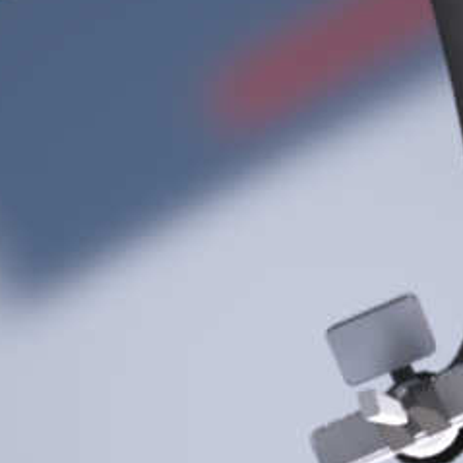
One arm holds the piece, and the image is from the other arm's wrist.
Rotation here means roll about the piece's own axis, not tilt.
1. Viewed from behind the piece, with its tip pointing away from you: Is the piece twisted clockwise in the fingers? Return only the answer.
no
